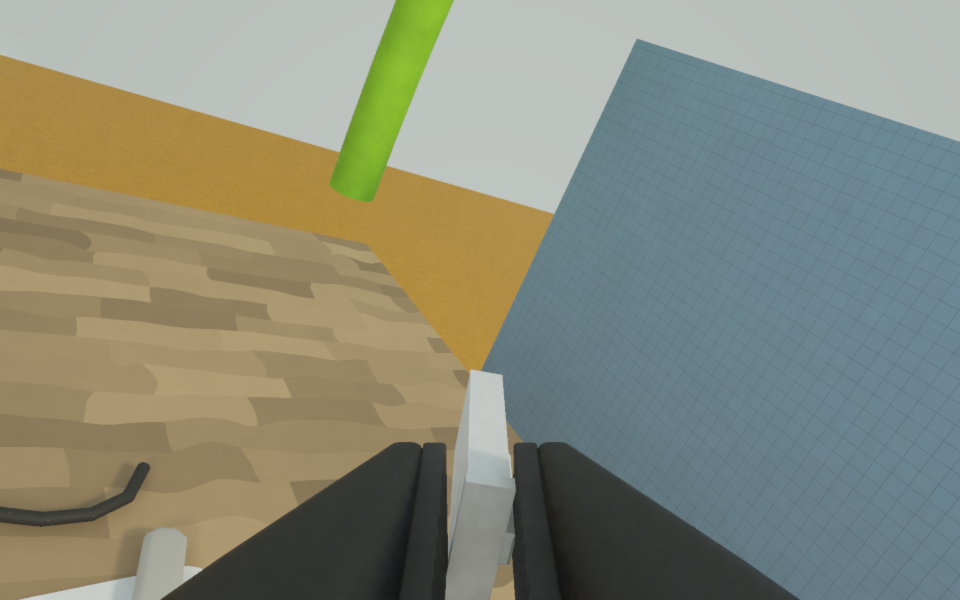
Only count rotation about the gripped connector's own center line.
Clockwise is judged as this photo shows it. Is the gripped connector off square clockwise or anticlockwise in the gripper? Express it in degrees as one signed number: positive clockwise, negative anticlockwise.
11

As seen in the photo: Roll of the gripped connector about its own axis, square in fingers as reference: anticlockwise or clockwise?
Clockwise

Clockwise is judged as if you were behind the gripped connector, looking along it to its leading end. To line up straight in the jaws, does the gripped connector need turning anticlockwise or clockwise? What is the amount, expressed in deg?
11° anticlockwise

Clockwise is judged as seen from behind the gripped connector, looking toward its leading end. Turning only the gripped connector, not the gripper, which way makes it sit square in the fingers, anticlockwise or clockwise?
Anticlockwise
